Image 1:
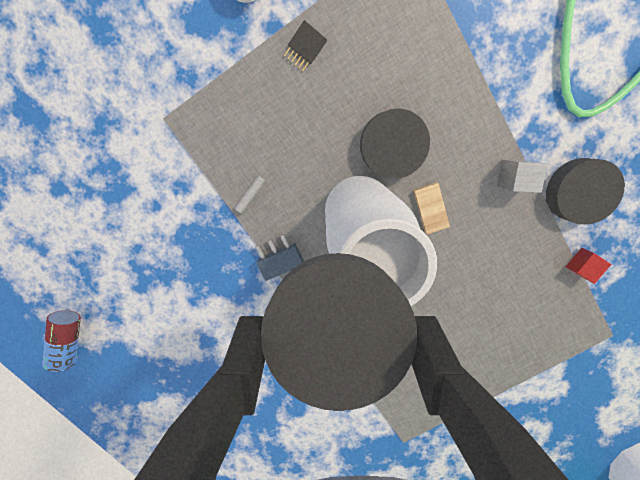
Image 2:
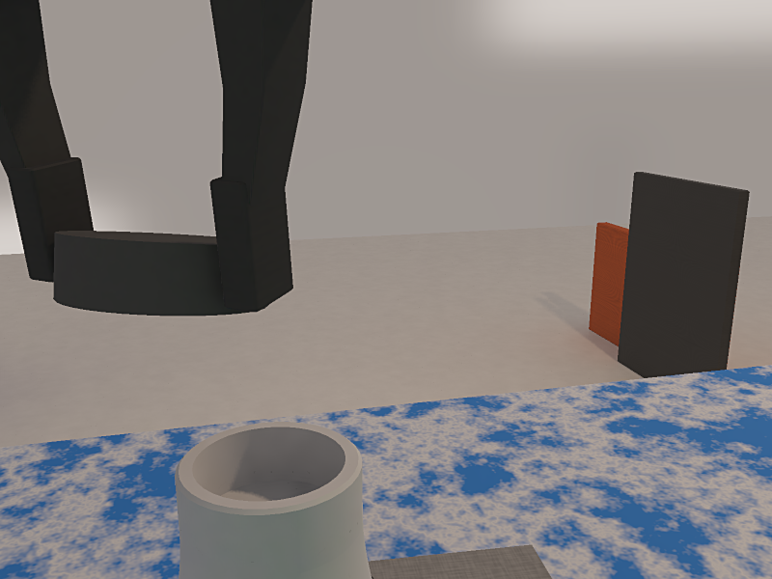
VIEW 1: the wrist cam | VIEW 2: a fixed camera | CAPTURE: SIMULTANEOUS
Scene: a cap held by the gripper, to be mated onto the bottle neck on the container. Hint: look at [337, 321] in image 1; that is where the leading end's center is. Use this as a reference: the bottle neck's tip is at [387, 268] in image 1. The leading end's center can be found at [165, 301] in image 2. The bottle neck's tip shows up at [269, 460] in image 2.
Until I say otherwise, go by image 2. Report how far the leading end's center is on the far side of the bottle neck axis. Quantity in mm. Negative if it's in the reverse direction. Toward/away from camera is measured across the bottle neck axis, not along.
11.7

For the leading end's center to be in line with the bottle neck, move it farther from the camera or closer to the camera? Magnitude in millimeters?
closer, 11.7 mm

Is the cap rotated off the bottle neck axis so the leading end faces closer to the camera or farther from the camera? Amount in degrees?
closer, 8 degrees
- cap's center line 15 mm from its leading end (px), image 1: [338, 335]
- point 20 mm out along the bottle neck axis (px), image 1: [395, 284]
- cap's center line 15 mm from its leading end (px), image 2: [167, 243]
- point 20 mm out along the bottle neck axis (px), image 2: [266, 391]
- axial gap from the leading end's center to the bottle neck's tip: 43.2 mm
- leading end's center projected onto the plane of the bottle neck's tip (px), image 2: [177, 450]
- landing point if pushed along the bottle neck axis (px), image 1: [333, 279]
